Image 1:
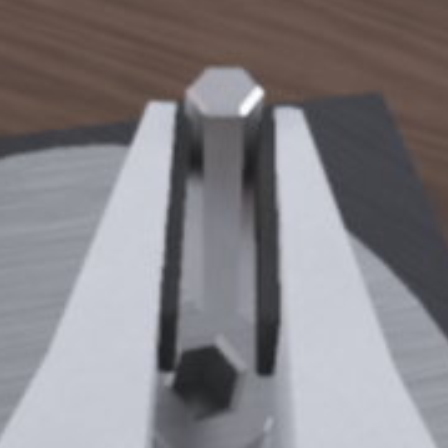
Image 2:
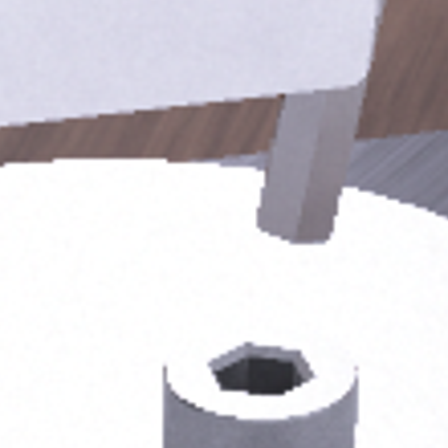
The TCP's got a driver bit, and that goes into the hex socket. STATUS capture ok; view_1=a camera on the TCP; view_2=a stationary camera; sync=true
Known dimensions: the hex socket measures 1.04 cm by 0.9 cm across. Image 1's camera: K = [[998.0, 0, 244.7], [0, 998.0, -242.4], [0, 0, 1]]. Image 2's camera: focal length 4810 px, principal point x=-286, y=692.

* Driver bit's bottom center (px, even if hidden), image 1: x=220, y=290
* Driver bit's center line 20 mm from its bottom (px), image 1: x=222, y=181
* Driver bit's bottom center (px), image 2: x=292, y=231
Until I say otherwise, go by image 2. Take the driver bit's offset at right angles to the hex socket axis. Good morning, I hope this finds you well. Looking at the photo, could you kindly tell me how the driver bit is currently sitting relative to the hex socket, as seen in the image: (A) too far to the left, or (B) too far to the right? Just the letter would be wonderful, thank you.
B
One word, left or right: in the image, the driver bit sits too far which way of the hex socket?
right
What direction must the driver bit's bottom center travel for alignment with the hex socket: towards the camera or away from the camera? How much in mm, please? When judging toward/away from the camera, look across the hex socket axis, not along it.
1 mm towards
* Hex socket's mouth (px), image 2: x=260, y=369
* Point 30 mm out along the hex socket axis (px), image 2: x=267, y=127
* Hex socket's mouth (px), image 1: x=206, y=375
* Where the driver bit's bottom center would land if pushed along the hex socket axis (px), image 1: x=202, y=352
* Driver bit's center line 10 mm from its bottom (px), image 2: x=311, y=145
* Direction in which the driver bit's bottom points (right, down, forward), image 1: [-0.02, 0.92, 0.39]
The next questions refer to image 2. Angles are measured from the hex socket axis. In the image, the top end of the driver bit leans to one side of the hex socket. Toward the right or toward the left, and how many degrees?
Toward the right, 10.0°
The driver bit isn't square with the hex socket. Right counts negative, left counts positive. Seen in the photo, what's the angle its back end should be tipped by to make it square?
10.0°
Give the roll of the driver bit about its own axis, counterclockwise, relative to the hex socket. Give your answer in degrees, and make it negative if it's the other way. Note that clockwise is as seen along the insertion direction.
-15.9
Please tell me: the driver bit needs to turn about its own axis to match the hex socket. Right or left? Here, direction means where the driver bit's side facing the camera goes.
Right
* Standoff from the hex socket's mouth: 17 mm
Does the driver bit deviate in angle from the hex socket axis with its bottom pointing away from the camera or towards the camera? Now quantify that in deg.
8.8° towards
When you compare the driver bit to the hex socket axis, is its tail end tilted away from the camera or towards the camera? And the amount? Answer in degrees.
8.8° away
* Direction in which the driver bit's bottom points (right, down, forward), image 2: [-0.15, 0.89, 0.44]
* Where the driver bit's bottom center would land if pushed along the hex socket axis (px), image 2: x=288, y=366
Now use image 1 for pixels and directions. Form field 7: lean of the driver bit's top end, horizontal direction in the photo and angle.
Left, 10.9°
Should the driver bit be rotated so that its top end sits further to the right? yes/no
yes
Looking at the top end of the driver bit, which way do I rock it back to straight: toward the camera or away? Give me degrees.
Toward the camera, 7.7°
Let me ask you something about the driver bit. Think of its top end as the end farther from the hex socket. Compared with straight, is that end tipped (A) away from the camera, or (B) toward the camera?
A
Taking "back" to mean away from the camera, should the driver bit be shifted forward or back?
forward
